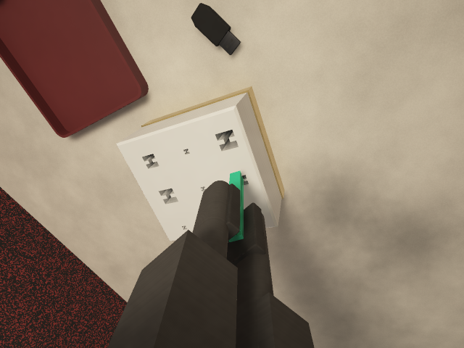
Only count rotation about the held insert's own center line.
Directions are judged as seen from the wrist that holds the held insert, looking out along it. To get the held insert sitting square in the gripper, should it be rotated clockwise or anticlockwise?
anticlockwise
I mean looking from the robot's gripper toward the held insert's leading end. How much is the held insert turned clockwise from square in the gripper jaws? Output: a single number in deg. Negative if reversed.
26
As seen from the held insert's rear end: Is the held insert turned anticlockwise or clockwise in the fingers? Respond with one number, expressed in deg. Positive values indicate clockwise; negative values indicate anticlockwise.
26
